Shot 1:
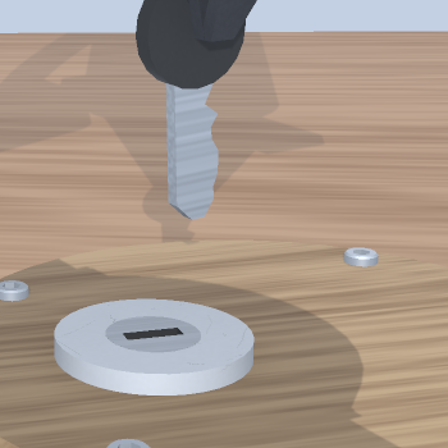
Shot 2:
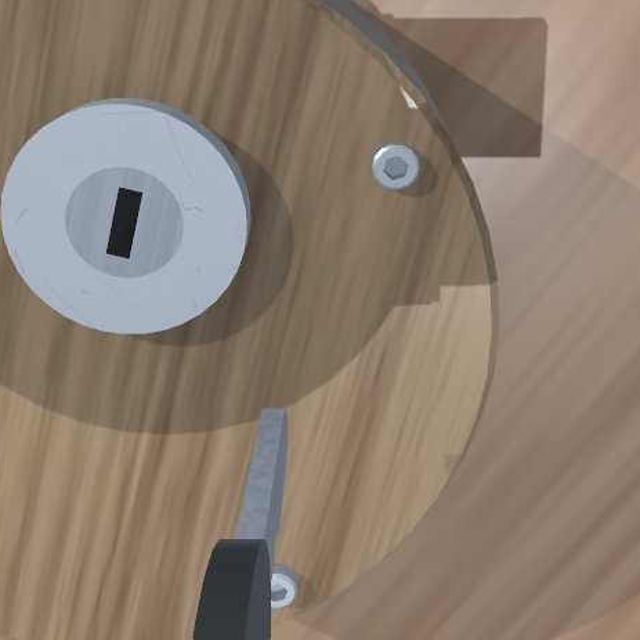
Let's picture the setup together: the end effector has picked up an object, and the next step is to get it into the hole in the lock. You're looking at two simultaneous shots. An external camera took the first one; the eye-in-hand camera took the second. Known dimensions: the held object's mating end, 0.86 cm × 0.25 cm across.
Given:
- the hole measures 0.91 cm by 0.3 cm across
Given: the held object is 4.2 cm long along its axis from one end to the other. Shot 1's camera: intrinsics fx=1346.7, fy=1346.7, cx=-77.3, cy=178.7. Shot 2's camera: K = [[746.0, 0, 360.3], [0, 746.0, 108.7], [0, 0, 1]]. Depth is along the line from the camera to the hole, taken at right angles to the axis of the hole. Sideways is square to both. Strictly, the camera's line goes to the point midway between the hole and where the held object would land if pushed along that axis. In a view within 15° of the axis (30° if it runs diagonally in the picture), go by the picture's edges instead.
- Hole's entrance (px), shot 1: (152, 333)
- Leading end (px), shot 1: (193, 216)
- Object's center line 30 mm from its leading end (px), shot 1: (191, 44)
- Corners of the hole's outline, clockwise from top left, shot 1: (121, 333), (177, 327), (184, 334), (127, 340)
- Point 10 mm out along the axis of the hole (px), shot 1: (153, 273)
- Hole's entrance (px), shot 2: (124, 223)
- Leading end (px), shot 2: (277, 427)
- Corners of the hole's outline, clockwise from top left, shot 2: (119, 186), (142, 192), (129, 258), (105, 253)
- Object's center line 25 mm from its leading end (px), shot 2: (247, 605)
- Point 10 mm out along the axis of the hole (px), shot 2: (97, 256)
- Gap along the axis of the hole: 10 mm
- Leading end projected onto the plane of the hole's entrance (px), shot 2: (284, 376)
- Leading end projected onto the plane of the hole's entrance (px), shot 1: (192, 273)

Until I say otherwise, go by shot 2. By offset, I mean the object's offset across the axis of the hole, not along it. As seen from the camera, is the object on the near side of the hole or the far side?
far

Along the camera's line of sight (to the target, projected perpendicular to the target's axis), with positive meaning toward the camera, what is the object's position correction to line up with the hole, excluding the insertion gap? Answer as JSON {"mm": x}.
{"mm": 12}

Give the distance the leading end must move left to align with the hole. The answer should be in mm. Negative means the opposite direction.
+26

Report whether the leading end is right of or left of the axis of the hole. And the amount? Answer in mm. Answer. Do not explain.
Right, 26 mm

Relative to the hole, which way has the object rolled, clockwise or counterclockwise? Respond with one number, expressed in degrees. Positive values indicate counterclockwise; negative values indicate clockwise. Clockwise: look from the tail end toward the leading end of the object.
+15

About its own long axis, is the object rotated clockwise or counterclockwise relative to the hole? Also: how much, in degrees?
Counterclockwise, 15°

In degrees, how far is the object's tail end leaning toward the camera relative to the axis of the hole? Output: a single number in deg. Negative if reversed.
+2

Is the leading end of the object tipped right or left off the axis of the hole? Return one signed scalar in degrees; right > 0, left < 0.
+1

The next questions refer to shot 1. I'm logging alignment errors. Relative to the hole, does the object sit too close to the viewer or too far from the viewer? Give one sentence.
It sits too far from the viewer.

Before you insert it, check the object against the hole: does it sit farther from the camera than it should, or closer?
Farther
